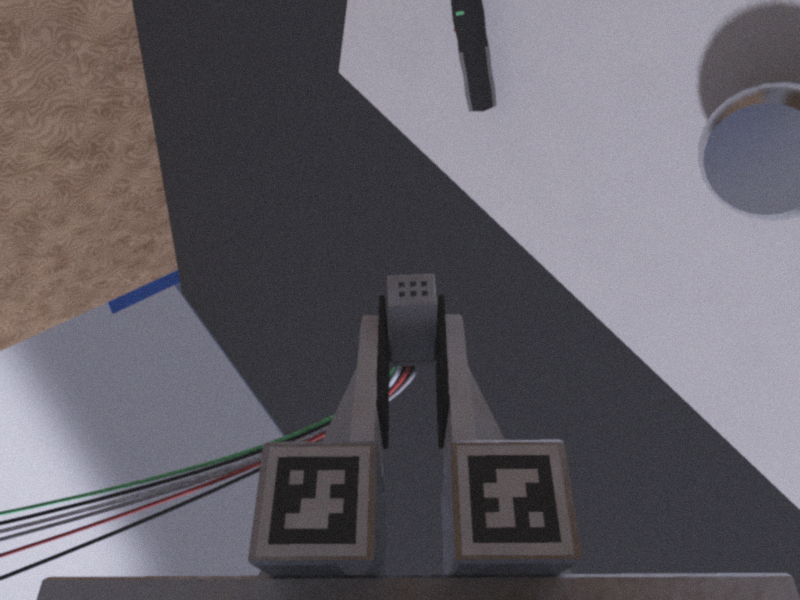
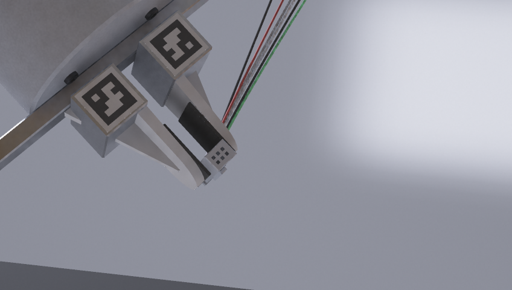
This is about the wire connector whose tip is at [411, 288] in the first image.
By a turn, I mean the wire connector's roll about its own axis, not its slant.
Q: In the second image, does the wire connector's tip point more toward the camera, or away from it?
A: Toward
